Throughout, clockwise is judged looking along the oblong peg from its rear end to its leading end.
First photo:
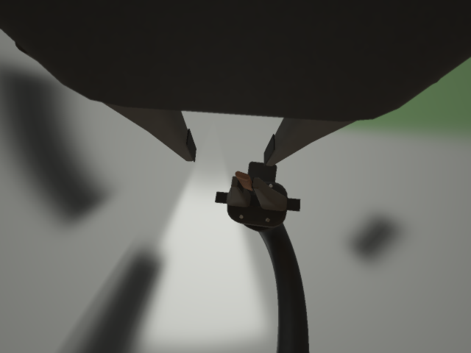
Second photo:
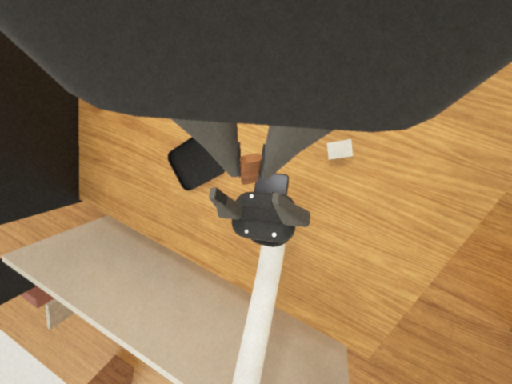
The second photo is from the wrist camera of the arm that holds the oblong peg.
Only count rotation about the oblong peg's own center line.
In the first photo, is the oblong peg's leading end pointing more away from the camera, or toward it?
toward
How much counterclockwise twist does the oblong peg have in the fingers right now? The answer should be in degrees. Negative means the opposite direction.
15
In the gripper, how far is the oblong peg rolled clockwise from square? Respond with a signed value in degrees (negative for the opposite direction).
-15
